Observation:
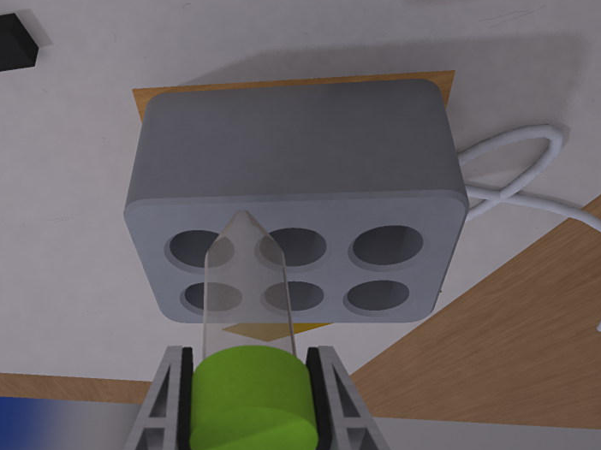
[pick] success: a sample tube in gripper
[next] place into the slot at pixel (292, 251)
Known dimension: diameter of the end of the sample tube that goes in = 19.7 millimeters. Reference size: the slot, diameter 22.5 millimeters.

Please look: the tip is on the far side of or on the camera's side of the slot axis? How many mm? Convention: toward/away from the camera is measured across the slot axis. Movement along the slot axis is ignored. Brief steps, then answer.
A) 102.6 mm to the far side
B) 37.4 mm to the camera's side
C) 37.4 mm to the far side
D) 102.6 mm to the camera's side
Tip at [242, 216], slot at [292, 251]
Gap along the axis ≈ 15.8 mm
Pushed straight in, it lands at [244, 174]
Its miss has a component of 76.6 px towards the camera
Scale that way ≈ 2.05 px/mm
Offset = 76.6 / 2.05 = 37.4 mm
Final answer: B
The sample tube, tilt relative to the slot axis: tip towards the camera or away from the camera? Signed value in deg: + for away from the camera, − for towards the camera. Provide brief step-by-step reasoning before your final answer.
If it were straight, the sample tube would be seen about 51° from end-on
It's seen about 39° from end-on
Its tail end leans 51 - 39 = 12° towards the camera, so its tip points away from the camera
Final answer: 12
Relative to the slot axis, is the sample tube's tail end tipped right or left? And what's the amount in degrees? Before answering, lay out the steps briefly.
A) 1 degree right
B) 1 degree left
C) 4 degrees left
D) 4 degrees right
Tip at [242, 216]
50 mm back along its center line: [250, 370]
If it were straight, that would be at [233, 394]
The difference has a component of 17.9 px right
At about 4.73 px/mm, that's 17.9 / 4.73 = 3.8 mm
Its tail end leans asin(3.8 / 50) = 4° that way, so its tip points left
Final answer: D
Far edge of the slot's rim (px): [291, 270]
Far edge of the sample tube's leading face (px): [242, 223]
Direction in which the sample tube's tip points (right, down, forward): [0.00, -0.67, 0.74]
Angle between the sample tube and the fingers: 0 degrees
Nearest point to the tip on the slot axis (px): [293, 291]
